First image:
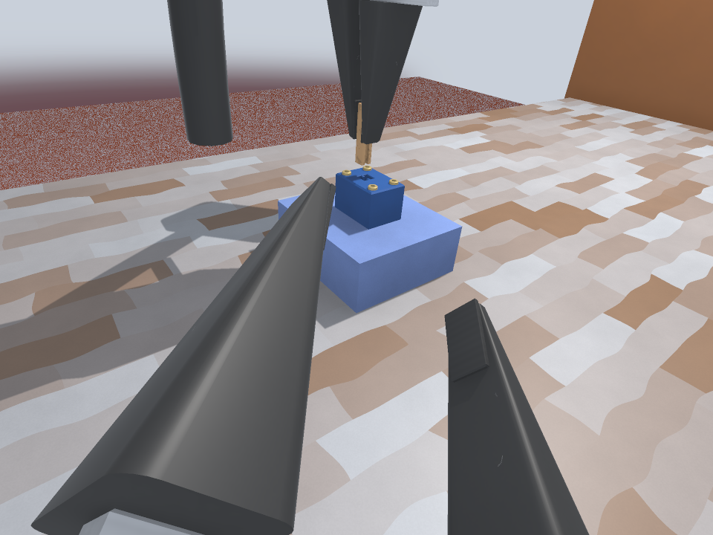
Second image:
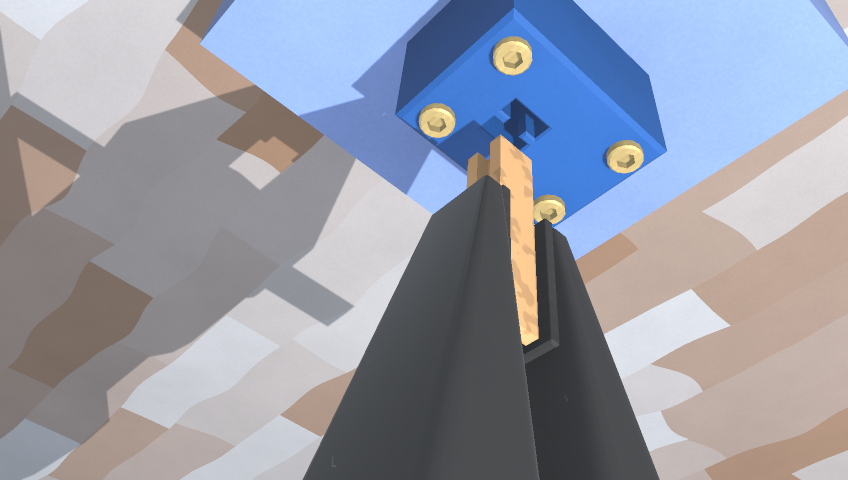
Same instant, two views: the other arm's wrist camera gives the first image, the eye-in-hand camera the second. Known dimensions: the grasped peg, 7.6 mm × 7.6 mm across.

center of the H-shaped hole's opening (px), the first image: (365,177)
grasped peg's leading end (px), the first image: (362,162)
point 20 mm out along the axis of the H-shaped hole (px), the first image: (367,149)
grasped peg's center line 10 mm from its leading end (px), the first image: (363,148)
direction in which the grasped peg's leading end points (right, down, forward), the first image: [-0.05, 0.83, 0.55]
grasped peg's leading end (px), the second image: (499,160)
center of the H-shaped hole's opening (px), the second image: (514,128)
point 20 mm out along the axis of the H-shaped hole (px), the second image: (515,201)
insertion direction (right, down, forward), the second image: [0.07, -0.69, 0.72]
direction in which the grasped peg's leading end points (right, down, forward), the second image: [0.07, -0.69, 0.72]
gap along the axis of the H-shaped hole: 9.9 mm
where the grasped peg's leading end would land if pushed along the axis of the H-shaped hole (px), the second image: (499,126)
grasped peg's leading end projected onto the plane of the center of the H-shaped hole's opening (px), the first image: (362,176)
